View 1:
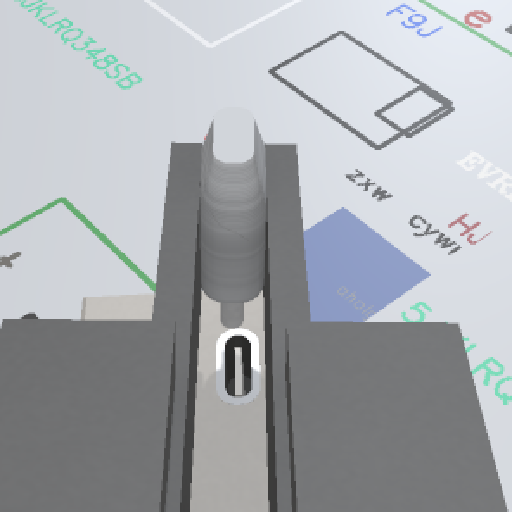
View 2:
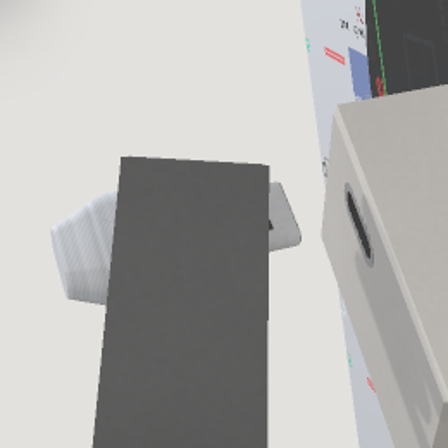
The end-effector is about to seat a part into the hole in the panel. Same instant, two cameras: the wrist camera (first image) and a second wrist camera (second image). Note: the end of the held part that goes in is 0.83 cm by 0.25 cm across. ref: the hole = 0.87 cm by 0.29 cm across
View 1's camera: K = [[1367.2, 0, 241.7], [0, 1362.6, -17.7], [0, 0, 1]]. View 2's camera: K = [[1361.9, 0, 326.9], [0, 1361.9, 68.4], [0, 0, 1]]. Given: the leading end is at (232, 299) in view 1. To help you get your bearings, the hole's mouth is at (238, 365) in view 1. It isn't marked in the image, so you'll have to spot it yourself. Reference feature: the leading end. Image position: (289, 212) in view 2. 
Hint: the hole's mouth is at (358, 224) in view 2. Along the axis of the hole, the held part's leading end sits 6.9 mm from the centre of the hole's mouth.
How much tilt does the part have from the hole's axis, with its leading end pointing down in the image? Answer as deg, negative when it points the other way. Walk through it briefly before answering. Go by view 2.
Leading end at (289, 212)
20 mm back along its center line: (111, 251)
If it were straight, that would be at (109, 249)
The difference has a component of 3.1 px down in the image
At about 9.45 px/mm, that's 3.1 / 9.45 = 0.3 mm
Its rear end leans asin(0.3 / 20) = 1° that way, so its leading end points up in the image
Answer: -1
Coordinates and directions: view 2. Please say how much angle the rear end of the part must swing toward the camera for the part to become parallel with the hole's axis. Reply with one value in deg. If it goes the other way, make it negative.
-5
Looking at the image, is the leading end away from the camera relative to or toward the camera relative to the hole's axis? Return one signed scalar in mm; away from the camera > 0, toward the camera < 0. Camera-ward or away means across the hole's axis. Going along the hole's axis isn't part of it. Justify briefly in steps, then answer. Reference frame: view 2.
View 2: leading end at (289, 212), hole at (358, 224)
View 1: leading end at (232, 299), hole at (238, 365)
Let g be the gap along the axis, d the offset away from view 2's camera, and s the offset downward in view 2
s ≈ -2.8 mm
In view 2 it looks 7.2 mm out along the axis: 0.97 g + 0.23 d = 7.2
In view 1 it looks 0.0 mm across the axis (right is positive): -0.8 d - 0.6 s = 0.0
Solving: g = 6.9 mm, d = 2.1 mm
Answer: 2.1
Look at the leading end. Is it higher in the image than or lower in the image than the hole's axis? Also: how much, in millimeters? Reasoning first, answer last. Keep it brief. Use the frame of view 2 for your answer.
Leading end at (289, 212), hole at (358, 224)
Gap along the axis ≈ 6.9 mm
Pushed straight in, it lands at (349, 200)
Its miss has a component of 25.4 px up in the image
Scale that way ≈ 9.08 px/mm
Offset = 25.4 / 9.08 = 2.8 mm
Answer: Higher, 2.8 mm
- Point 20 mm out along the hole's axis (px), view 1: (227, 238)
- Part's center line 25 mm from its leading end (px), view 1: (233, 138)
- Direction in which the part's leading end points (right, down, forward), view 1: [-0.01, 0.79, 0.62]
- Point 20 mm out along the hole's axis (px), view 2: (179, 261)
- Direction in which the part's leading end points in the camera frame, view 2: [0.93, -0.17, 0.31]
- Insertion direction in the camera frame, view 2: [0.96, -0.17, 0.23]
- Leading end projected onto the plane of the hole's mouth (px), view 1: (235, 341)
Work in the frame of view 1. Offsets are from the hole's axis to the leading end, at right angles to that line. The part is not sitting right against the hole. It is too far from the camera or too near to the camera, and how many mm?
Too far from the camera, by 3.5 mm.
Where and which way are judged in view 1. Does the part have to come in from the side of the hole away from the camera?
Yes
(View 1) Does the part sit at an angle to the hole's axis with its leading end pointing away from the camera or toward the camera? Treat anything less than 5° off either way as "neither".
neither
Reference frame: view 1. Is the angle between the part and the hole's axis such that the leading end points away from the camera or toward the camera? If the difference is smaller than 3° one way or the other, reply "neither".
Away
